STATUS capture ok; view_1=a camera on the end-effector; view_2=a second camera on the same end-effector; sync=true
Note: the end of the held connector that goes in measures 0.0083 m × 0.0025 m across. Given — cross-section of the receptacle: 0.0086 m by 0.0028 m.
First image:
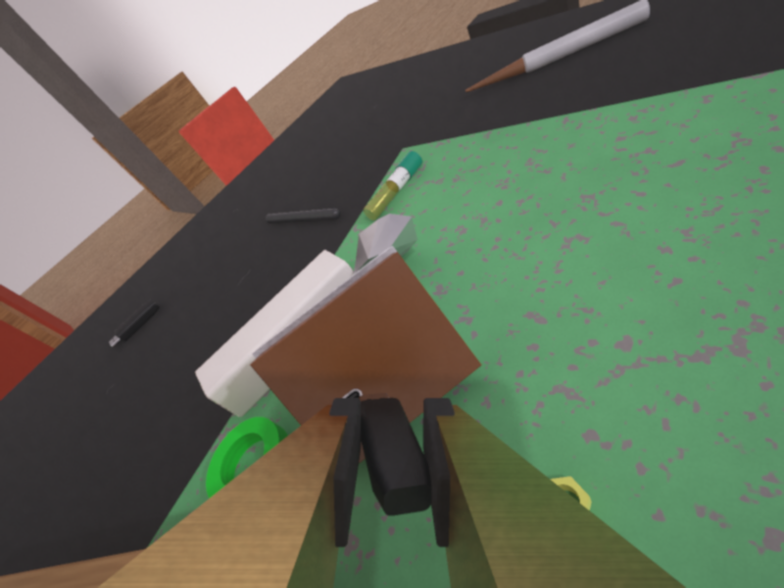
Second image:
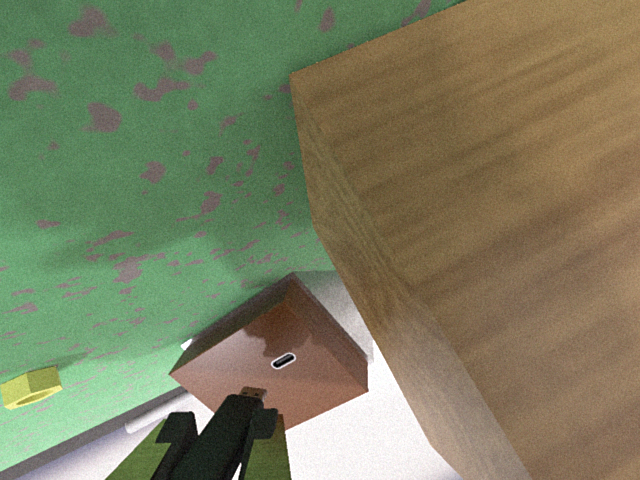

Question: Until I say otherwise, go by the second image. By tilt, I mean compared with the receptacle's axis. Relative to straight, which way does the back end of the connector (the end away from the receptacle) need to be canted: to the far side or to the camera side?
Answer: Far side
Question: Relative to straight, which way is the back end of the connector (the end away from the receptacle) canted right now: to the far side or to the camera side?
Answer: Camera side
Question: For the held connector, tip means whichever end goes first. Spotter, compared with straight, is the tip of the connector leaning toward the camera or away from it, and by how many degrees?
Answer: Away from the camera, 9°
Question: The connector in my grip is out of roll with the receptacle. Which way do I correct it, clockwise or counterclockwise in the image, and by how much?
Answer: Counterclockwise, by 37°.
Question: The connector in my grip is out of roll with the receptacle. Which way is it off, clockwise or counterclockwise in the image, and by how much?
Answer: Clockwise, by 37°.
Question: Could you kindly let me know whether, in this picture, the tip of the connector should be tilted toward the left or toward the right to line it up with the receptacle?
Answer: The tip should be tilted toward the left.
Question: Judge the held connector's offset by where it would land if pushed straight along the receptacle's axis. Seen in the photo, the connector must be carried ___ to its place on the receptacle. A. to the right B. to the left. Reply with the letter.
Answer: A
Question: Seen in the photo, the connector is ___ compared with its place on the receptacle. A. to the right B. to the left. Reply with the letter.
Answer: B
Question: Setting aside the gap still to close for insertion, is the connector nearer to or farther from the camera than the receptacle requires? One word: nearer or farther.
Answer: farther
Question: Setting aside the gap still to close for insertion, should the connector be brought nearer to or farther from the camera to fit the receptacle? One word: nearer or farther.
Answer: nearer
